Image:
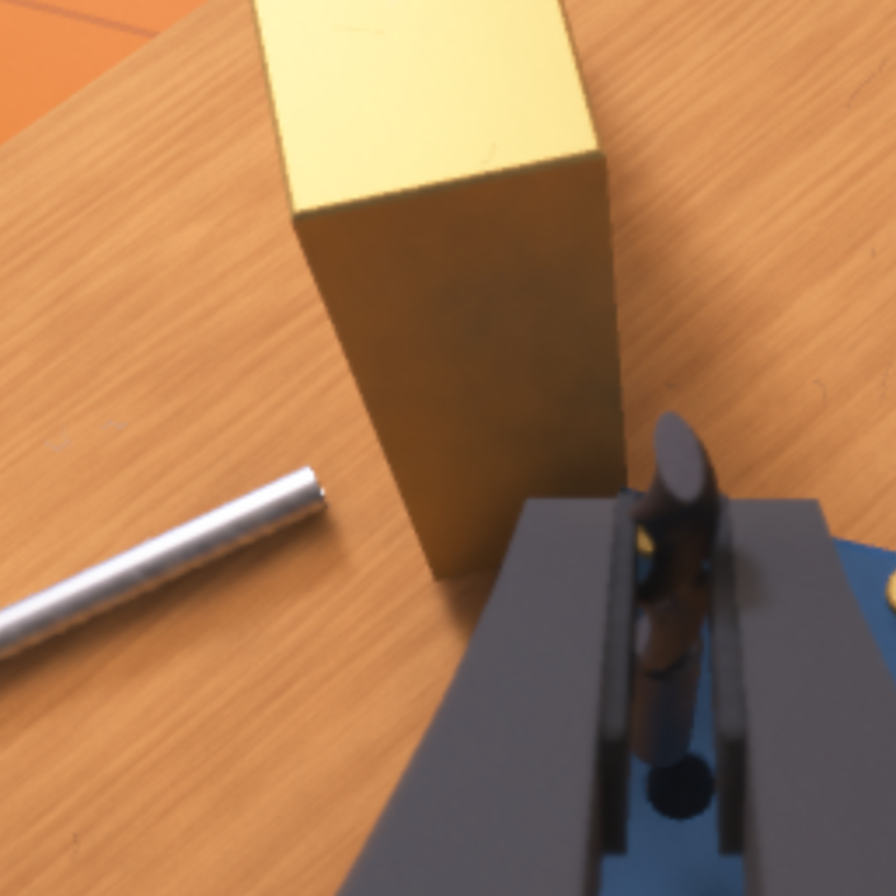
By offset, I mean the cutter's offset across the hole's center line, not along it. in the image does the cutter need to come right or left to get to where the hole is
right

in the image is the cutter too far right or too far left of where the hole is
too far left

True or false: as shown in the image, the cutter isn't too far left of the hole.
False
